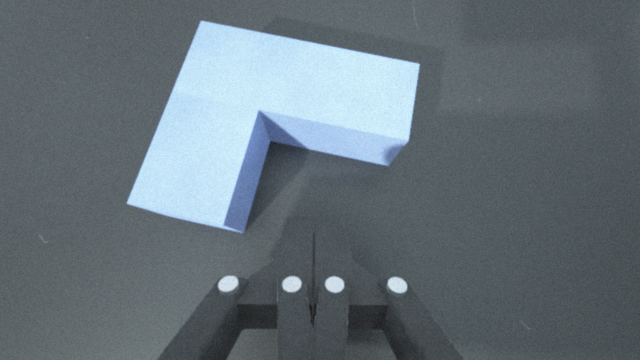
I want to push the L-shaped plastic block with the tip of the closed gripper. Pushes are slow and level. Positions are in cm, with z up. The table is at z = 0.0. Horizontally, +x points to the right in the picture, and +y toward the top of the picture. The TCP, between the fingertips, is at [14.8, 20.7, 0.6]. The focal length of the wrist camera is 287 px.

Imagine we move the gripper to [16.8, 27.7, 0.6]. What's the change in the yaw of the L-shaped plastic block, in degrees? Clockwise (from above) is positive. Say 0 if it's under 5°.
-38

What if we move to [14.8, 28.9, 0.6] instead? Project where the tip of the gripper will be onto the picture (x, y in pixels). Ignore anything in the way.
[315, 30]
